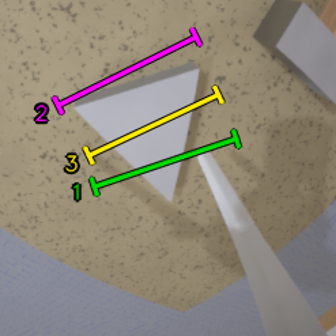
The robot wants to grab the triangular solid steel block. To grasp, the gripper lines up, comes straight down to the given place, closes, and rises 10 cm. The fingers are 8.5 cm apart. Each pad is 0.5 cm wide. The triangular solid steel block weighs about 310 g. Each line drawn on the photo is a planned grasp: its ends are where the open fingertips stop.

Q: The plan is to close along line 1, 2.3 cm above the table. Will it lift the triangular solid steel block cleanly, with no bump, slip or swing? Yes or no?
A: No
